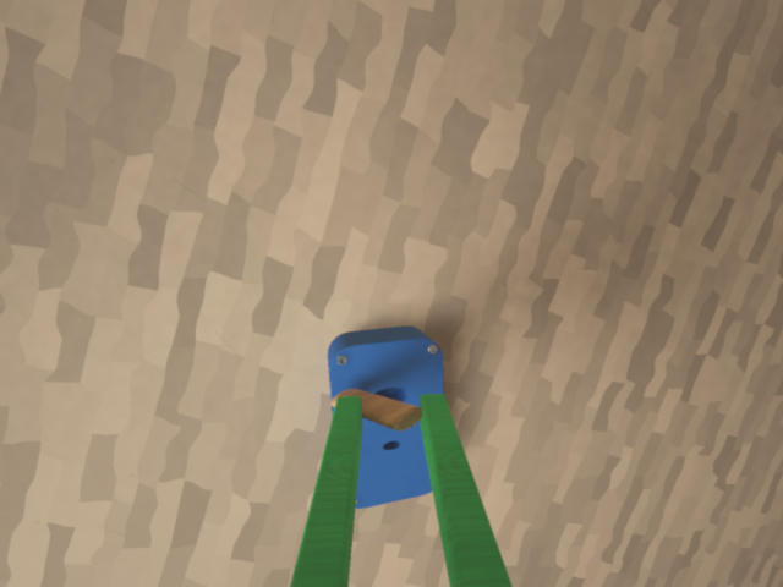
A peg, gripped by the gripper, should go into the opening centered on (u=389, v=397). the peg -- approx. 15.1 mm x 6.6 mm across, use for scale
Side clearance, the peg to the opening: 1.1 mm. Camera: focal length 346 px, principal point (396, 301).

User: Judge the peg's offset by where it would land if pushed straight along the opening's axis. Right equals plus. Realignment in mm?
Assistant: 18 mm
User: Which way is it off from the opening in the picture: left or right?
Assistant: Left
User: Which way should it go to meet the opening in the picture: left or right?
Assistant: Right
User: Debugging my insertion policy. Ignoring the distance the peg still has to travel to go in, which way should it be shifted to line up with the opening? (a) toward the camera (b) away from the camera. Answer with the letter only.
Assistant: b
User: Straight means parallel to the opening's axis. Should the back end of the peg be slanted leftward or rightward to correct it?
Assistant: It should be slanted leftward.
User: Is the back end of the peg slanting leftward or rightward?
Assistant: It slants rightward.
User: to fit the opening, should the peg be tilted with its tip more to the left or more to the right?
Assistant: right
